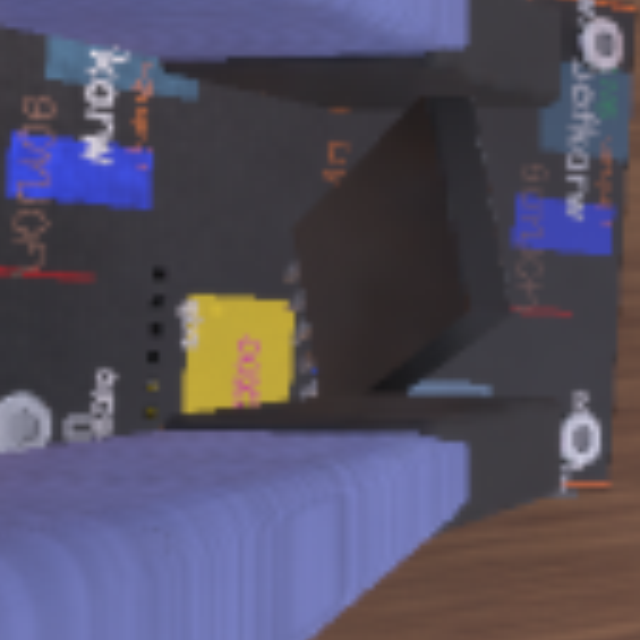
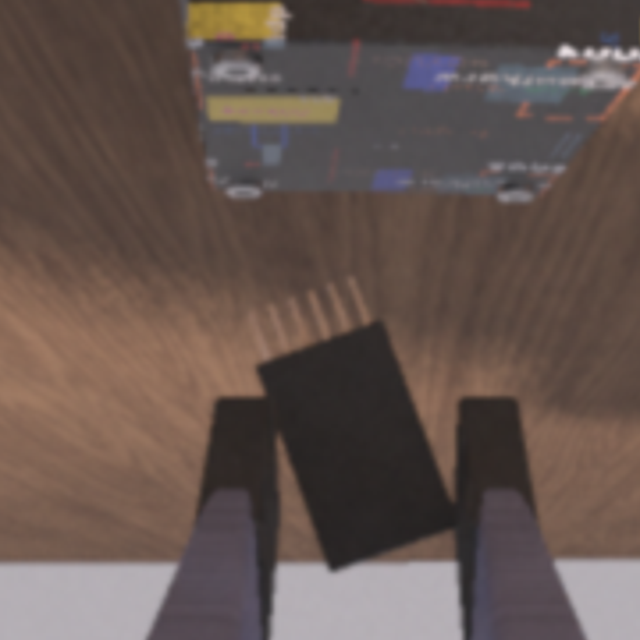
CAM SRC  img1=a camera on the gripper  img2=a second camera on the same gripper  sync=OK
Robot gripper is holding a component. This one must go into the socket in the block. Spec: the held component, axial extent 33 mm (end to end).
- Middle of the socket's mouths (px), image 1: (155, 343)
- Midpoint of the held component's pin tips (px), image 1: (298, 352)
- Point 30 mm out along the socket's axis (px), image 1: (312, 352)
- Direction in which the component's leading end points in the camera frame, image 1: [-0.55, 0.33, 0.77]
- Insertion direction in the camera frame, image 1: [-0.65, -0.01, 0.76]
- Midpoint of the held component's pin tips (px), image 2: (300, 295)
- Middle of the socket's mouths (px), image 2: (302, 90)
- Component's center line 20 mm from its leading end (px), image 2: (357, 449)
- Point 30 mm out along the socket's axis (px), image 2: (300, 329)
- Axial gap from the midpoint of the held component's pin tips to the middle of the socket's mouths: 25.7 mm
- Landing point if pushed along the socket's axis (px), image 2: (302, 92)
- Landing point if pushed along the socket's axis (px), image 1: (165, 344)

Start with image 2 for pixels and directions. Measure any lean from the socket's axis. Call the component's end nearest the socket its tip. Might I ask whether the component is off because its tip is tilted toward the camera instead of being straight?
No

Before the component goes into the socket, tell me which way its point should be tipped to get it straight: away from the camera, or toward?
Toward

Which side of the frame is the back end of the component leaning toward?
Right

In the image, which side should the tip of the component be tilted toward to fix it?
Right

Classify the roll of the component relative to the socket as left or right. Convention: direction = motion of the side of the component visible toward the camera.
Left

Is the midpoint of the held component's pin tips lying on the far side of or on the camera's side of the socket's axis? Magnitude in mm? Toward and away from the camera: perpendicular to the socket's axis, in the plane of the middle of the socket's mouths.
1.0 mm to the far side

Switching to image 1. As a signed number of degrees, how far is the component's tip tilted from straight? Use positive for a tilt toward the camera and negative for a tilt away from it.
-7°

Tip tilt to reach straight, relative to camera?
7° toward the camera.
